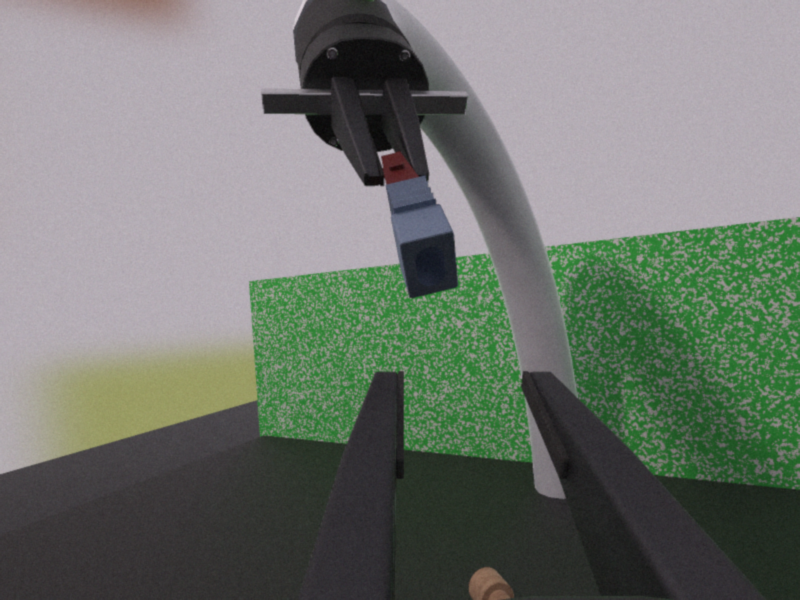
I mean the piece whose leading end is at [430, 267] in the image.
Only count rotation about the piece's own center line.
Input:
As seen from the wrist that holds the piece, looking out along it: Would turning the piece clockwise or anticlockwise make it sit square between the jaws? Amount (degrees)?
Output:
13° anticlockwise
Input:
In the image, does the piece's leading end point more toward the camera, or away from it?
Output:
Toward
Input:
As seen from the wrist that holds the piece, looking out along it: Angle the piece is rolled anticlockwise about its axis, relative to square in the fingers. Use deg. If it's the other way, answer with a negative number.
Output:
-13
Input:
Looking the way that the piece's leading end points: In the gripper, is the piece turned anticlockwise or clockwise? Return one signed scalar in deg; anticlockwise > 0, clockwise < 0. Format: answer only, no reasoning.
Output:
-13
